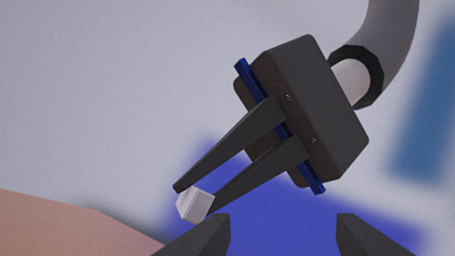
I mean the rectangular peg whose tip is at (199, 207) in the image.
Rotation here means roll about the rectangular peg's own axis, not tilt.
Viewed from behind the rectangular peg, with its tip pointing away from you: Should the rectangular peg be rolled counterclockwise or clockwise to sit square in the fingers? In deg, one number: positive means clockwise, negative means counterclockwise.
-28
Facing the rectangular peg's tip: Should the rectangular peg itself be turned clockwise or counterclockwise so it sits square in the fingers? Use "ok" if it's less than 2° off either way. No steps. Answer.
clockwise
